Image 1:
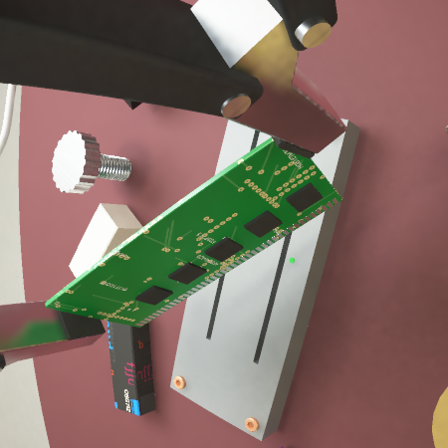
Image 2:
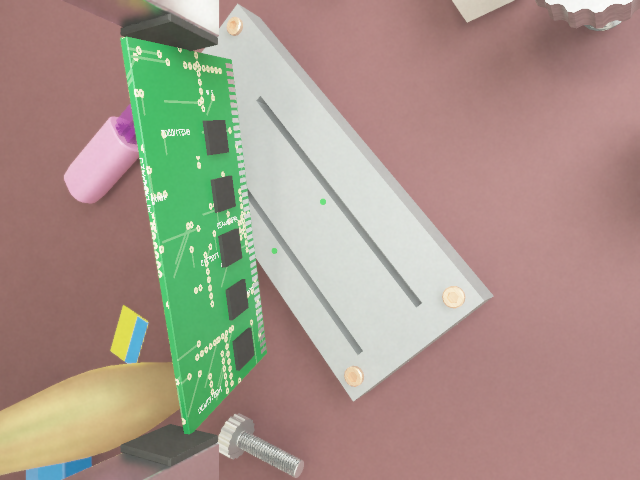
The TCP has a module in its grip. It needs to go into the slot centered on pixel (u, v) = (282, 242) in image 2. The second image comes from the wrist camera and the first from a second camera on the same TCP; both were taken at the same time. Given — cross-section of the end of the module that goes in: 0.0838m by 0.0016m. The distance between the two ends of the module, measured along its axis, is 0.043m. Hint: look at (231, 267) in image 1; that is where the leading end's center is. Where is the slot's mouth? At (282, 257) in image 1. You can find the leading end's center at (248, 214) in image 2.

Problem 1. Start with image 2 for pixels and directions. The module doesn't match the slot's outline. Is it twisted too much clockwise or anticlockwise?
clockwise
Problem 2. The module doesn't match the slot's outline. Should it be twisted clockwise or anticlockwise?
anticlockwise
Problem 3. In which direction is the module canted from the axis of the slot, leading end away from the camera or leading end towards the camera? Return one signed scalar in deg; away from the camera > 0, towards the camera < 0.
12
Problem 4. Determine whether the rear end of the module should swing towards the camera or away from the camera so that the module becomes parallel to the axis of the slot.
away
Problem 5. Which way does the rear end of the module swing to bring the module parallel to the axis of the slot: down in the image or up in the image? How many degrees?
up, 12 degrees
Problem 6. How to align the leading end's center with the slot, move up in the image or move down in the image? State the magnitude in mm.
down, 8 mm
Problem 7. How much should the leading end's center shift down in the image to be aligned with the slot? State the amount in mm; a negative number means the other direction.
8
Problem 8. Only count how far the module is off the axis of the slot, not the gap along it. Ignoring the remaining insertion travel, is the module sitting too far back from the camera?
No.
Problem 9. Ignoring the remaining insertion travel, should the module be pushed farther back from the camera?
Yes.
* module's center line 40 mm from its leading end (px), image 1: (153, 231)
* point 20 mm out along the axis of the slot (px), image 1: (252, 259)
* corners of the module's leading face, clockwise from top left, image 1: (143, 321), (335, 199), (337, 203), (144, 325)
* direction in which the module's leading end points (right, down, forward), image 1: [0.39, 0.28, 0.88]
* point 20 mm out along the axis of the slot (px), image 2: (243, 243)
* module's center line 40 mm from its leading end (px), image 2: (166, 248)
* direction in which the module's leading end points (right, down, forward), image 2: [0.30, -0.22, 0.93]
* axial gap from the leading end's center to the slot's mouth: 20 mm
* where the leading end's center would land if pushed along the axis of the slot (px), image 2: (287, 217)
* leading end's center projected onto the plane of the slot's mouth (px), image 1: (264, 264)
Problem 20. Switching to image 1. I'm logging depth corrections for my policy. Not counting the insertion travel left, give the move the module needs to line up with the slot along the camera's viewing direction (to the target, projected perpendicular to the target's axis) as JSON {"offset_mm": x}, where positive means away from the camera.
{"offset_mm": -8}
